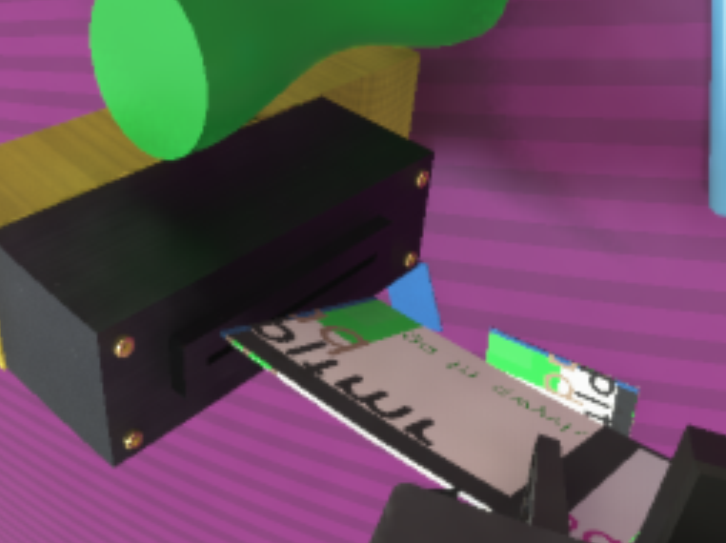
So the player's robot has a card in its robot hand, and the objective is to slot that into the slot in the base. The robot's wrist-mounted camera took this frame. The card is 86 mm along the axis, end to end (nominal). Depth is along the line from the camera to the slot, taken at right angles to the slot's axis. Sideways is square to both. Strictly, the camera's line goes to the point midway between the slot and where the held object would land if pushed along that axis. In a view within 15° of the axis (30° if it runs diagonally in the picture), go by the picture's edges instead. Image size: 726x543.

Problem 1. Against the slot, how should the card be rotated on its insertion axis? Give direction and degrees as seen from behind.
Anticlockwise 19°
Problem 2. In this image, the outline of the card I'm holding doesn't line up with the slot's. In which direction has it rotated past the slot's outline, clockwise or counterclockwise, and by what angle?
Clockwise, 19°.
